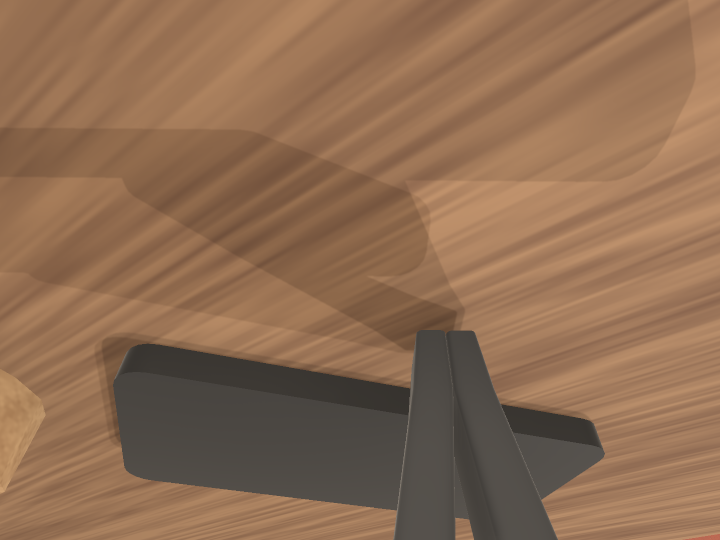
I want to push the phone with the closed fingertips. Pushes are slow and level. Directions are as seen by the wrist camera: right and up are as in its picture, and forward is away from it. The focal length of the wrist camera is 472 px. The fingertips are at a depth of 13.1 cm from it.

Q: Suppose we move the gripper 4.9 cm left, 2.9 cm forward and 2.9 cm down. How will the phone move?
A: It slides, and turns counterclockwise by about 25° (seen from above).

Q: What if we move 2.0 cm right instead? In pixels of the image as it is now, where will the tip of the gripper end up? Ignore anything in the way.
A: (513, 352)
